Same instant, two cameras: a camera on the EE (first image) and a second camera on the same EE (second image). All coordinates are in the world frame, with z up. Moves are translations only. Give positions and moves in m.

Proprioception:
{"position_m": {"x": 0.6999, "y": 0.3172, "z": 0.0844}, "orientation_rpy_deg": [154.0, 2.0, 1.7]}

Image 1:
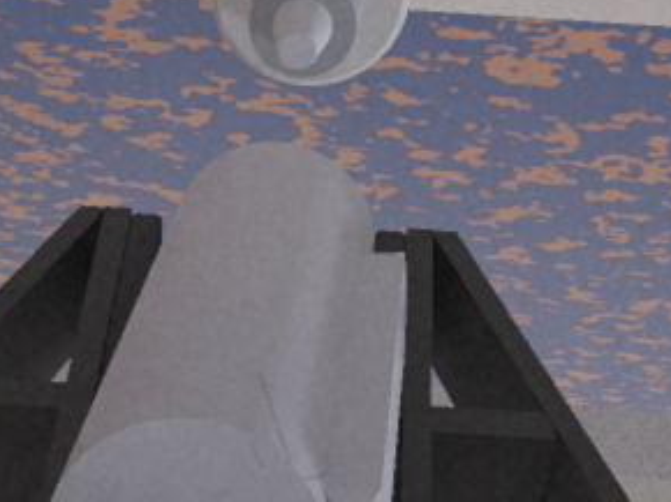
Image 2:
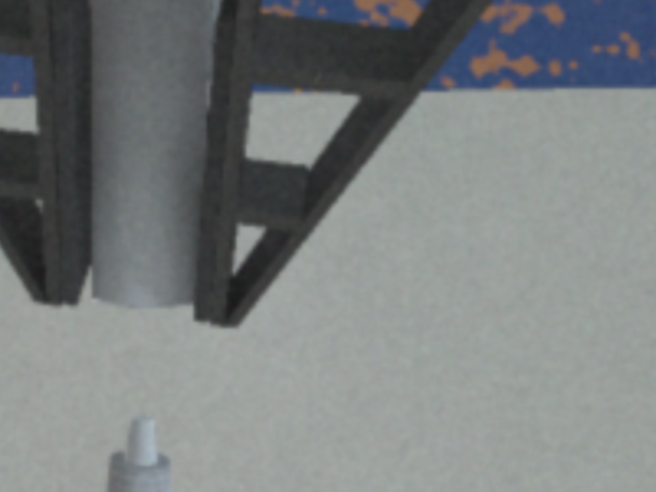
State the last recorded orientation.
[154.0, 2.0, 1.7]
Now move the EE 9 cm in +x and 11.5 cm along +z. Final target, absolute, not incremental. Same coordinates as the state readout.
{"x": 0.7899, "y": 0.3172, "z": 0.1994}
